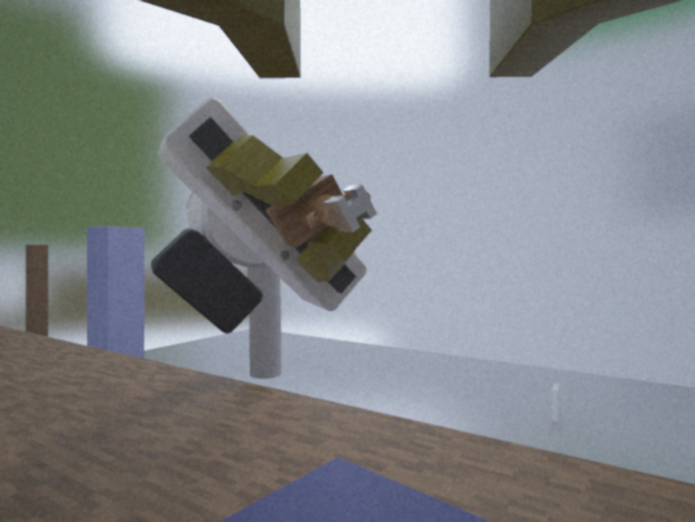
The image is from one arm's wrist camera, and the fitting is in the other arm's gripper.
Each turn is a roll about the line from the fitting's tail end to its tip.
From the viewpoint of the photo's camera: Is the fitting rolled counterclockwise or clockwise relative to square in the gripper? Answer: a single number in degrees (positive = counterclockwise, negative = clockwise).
-13
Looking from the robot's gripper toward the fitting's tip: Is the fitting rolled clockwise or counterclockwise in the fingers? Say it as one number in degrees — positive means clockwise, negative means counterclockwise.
-13
